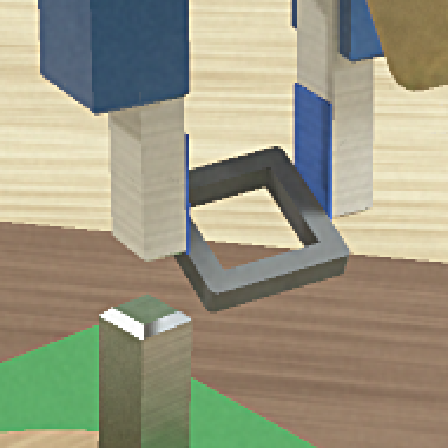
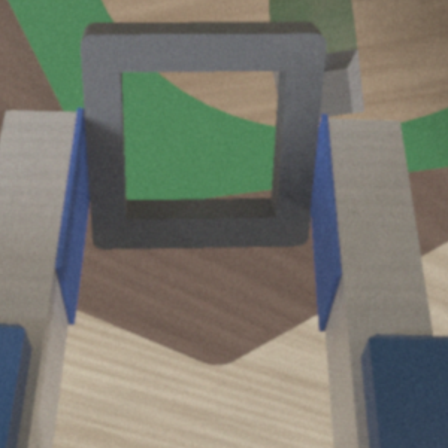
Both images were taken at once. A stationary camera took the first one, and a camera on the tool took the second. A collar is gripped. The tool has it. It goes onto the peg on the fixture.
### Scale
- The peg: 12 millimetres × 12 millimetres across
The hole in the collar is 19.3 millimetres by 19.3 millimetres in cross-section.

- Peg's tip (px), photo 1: x=145, y=309
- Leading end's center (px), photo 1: x=242, y=238
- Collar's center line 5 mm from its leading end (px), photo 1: x=247, y=220
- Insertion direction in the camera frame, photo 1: [0.01, 0.91, 0.41]
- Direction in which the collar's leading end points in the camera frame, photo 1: [-0.08, 0.68, 0.73]
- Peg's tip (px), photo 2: x=319, y=96
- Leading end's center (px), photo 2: x=200, y=131
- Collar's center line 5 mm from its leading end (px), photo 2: x=202, y=146
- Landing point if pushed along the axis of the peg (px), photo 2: x=203, y=61
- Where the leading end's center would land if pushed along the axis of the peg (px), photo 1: x=240, y=304
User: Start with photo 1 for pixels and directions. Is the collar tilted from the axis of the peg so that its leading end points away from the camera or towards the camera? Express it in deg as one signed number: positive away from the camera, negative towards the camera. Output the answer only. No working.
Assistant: 22
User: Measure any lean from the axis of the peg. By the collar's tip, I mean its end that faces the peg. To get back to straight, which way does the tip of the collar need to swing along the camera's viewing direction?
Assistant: Toward the camera
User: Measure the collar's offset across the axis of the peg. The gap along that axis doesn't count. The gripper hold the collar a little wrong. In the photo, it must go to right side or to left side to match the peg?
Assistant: Left side
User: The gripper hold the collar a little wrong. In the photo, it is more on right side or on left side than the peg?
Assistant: Right side
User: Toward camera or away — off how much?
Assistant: 3.2 mm away from the camera.
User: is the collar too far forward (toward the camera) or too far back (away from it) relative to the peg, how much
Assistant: too far back, 3.2 mm
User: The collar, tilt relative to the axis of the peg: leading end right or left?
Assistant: Left
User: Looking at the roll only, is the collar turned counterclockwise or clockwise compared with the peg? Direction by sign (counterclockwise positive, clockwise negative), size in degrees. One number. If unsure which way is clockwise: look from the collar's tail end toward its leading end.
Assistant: -14
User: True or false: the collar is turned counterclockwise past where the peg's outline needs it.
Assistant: False
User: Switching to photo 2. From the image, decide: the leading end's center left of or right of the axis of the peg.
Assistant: Left
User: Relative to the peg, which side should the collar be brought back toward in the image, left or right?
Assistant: Right
